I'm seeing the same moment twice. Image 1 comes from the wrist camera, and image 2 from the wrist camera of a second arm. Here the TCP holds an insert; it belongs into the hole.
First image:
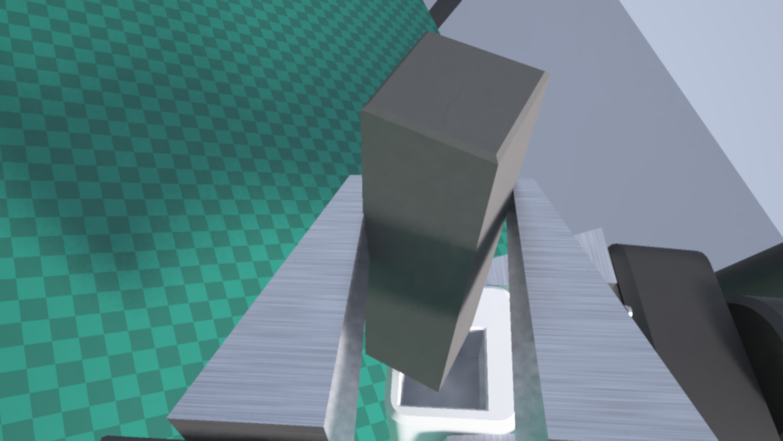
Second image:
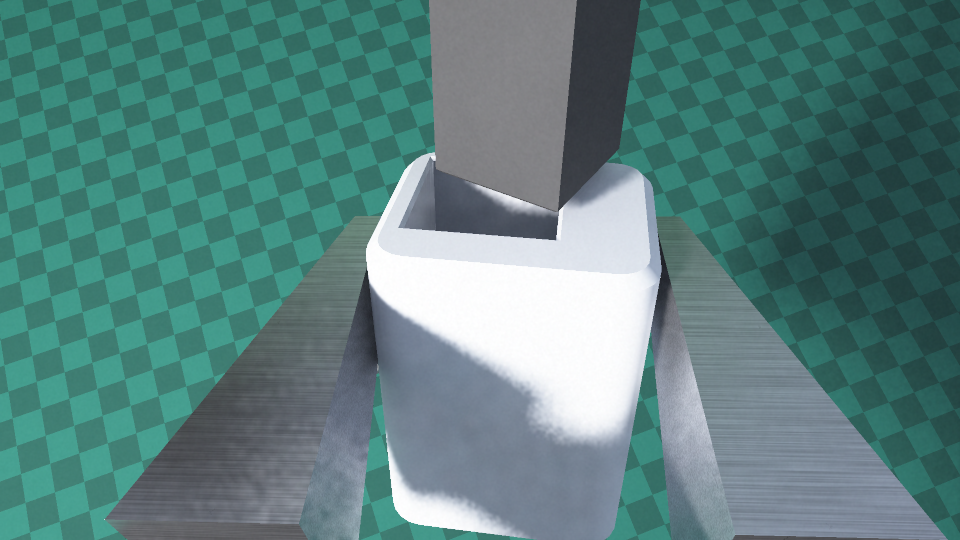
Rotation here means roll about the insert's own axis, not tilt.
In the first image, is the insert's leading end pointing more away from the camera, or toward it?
Away
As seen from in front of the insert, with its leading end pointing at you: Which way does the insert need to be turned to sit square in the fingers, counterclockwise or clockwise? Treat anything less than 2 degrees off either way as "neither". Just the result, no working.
Clockwise
